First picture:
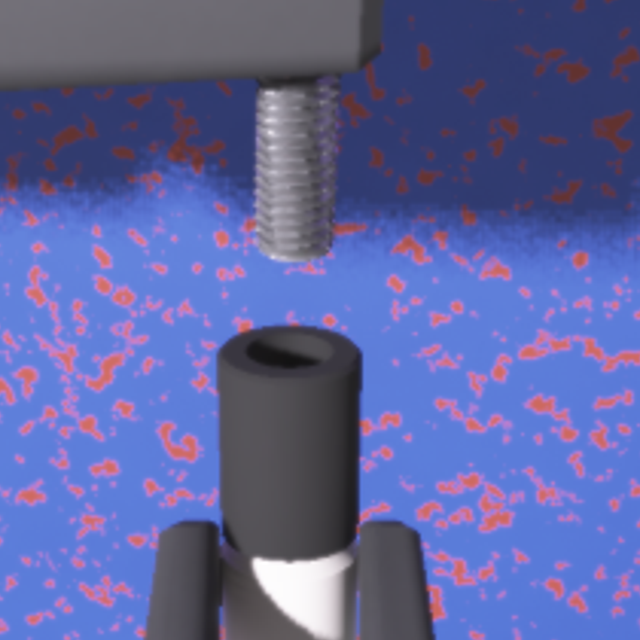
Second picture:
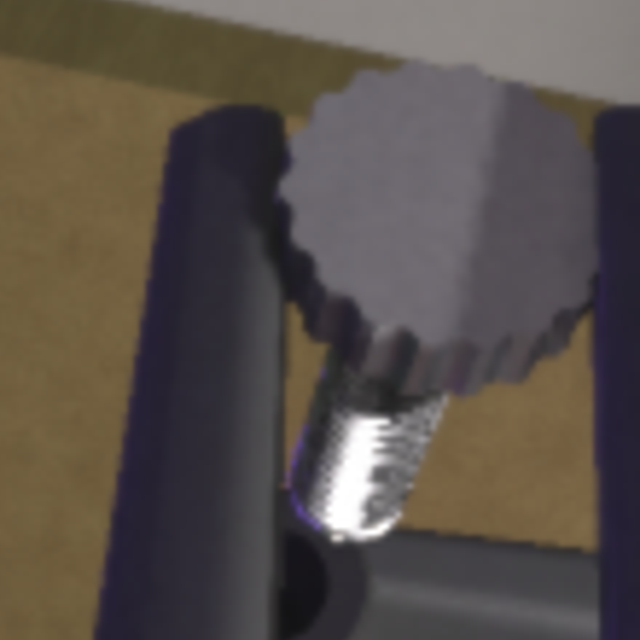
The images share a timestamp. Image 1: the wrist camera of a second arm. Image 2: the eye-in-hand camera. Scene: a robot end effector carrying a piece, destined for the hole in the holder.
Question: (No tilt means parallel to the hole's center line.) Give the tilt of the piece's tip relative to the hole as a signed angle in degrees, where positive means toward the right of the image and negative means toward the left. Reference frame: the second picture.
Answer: -8°
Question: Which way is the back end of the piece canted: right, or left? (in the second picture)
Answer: It's canted right.
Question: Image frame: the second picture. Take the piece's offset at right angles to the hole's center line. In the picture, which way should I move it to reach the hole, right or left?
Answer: left
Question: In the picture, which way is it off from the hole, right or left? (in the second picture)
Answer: right
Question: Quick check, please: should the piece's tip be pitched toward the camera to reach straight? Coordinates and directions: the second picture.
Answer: No
